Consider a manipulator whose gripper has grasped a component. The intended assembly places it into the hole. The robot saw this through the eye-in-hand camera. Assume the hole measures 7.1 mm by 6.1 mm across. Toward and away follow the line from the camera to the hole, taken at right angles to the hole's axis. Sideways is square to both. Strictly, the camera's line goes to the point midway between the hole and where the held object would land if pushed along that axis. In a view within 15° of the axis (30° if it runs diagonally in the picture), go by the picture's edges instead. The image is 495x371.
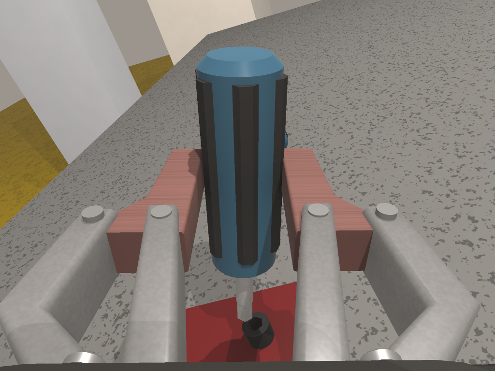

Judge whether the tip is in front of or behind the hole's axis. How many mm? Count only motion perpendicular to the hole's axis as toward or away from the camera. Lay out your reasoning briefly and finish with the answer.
Tip at x=244, y=315, hole at x=255, y=323
Gap along the axis ≈ 7.8 mm
Pushed straight in, it lands at x=250, y=327
Its miss has a component of 1.0 px toward the viewer
Scale that way ≈ 1.94 px/mm
Offset = 1.0 / 1.94 = 0.5 mm
Final answer: in front, 0.5 mm
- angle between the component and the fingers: 90 degrees
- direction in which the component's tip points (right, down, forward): [0.01, 0.85, 0.52]
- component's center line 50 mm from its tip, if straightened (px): x=201, y=224
